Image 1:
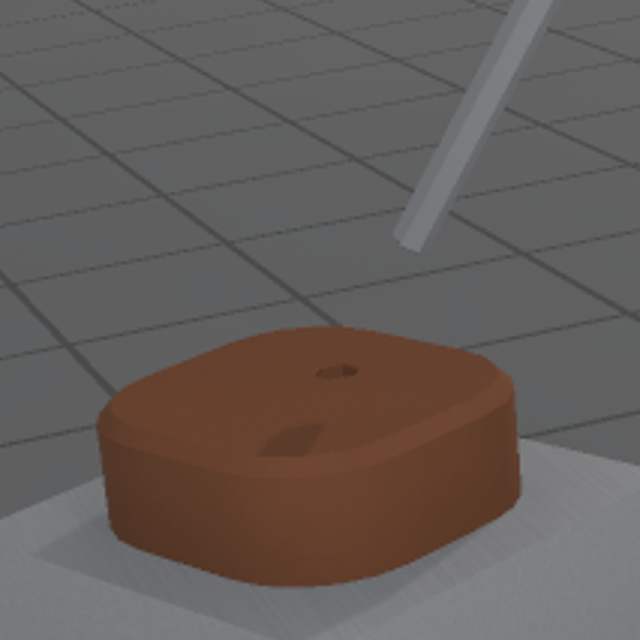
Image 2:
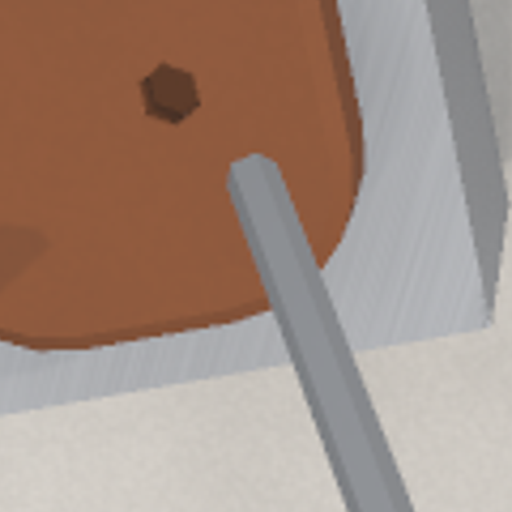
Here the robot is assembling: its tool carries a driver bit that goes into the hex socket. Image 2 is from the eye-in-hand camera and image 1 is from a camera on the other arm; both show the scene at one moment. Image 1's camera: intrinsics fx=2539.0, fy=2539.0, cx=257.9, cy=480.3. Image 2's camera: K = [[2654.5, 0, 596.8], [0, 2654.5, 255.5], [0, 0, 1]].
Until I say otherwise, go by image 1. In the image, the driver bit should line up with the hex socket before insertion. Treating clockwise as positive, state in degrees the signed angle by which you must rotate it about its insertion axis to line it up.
-19°

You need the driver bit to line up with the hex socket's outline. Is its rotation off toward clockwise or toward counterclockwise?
It's off toward clockwise.

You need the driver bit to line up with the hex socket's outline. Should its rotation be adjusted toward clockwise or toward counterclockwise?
It should be adjusted toward counterclockwise.

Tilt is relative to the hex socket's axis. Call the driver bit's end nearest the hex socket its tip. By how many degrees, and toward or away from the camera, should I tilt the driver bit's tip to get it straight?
11 degrees, toward the camera.

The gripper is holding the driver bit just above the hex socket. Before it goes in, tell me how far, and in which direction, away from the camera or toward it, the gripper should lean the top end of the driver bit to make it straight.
11 degrees, away from the camera

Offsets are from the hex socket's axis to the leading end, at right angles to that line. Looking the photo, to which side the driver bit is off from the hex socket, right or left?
Right

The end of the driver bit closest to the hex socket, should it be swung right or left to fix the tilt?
It should be swung right.

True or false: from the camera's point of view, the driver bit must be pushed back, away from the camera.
False

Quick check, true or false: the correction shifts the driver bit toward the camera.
True
